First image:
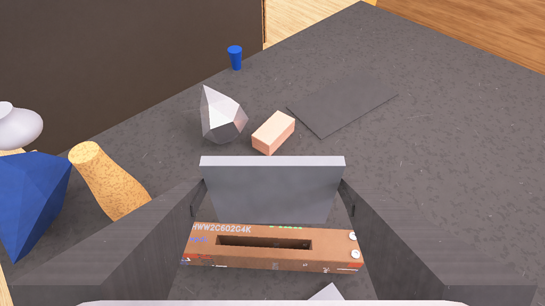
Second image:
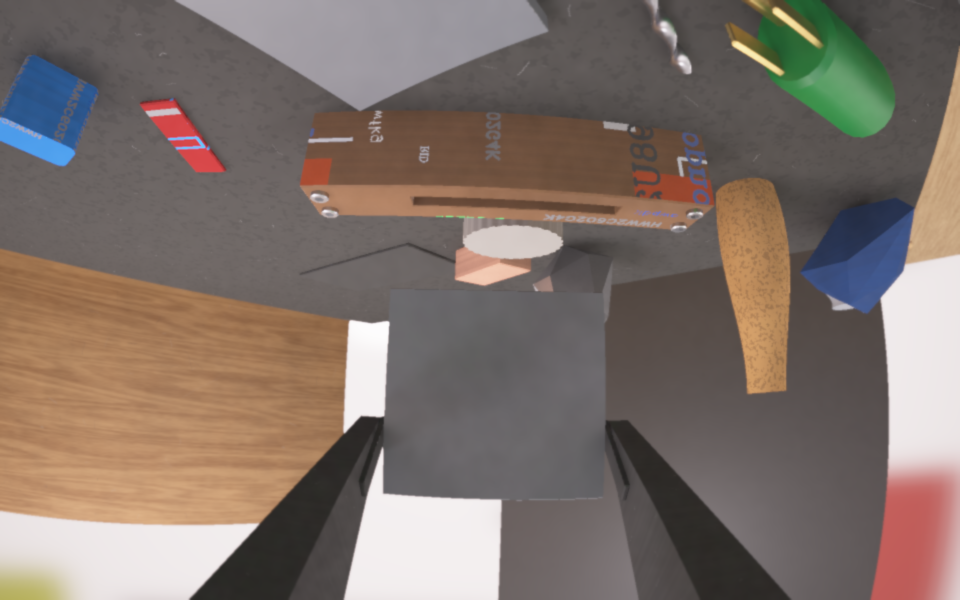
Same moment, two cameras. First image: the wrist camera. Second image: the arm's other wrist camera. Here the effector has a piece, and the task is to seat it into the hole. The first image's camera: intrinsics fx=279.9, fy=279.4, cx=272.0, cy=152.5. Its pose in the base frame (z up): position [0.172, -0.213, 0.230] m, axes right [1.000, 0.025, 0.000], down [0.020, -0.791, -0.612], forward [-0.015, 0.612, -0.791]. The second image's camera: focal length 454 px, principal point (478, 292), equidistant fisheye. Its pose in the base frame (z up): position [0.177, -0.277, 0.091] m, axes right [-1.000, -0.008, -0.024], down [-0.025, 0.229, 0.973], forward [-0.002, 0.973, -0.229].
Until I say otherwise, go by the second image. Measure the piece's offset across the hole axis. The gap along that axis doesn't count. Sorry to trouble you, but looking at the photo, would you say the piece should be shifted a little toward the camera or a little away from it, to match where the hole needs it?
toward
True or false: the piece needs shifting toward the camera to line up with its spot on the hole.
True
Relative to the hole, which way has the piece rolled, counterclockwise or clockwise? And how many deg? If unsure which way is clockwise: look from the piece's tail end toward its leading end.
Counterclockwise, 3°
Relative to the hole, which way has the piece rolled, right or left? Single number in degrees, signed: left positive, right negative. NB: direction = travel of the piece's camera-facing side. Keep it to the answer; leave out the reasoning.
3
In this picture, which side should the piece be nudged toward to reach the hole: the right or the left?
It should be nudged toward the right.
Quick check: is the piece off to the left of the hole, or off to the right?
It's off to the left.
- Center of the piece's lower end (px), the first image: (272, 219)
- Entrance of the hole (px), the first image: (263, 242)
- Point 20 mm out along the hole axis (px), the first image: (263, 231)
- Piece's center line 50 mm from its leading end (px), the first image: (272, 178)
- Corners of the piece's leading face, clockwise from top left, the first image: (220, 215), (324, 215), (325, 223), (219, 223)
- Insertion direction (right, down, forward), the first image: [0.00, 0.61, 0.79]
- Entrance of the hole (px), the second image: (517, 204)
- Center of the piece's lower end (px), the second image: (497, 292)
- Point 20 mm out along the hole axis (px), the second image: (518, 262)
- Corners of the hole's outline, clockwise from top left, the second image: (410, 196), (621, 207), (615, 215), (413, 205)
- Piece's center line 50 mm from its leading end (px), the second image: (494, 450)
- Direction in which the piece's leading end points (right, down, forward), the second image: [0.02, -0.97, 0.23]
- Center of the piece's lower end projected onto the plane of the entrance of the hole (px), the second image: (498, 210)
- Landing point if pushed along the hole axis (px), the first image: (272, 235)
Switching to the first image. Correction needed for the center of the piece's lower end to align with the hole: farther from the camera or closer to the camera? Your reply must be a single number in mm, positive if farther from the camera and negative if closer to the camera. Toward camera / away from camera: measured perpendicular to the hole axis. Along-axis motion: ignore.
-4.4
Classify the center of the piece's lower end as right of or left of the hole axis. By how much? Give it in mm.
Right, 6.5 mm
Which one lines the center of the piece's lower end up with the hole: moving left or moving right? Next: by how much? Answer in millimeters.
Left, 6.5 mm
